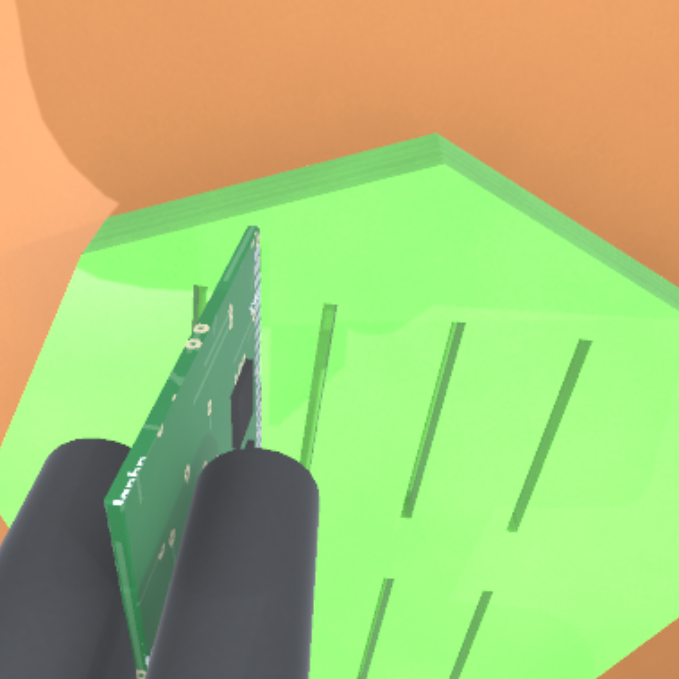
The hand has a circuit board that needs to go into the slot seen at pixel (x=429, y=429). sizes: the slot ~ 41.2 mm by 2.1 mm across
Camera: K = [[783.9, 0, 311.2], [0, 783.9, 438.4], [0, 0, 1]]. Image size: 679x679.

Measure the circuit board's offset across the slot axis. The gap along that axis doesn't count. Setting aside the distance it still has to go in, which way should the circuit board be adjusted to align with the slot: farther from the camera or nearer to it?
Farther

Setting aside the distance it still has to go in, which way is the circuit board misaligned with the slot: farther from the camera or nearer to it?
Nearer

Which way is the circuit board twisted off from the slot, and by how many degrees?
Counterclockwise, 5.1°

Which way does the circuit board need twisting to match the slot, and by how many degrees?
Clockwise, 5.1°

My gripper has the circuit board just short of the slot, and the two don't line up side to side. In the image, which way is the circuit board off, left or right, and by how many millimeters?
Left, 27.8 mm

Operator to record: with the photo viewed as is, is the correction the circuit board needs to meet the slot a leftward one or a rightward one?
Rightward

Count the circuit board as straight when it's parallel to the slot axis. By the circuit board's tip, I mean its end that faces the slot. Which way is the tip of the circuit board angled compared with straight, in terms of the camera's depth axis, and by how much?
Toward the camera, 1.9°

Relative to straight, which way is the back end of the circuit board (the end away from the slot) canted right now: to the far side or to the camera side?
Far side

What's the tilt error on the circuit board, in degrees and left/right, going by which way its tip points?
5.9° right

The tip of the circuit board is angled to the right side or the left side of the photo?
It is angled to the right side.

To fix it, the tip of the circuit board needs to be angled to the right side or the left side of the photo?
It needs to be angled to the left side.
